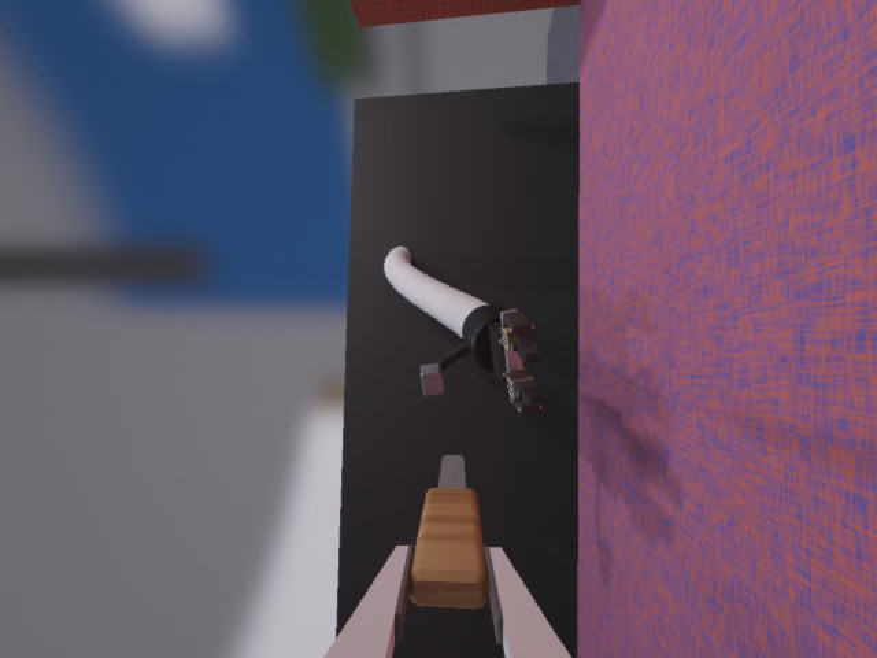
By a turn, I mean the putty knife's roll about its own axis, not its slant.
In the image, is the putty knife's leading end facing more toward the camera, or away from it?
Away
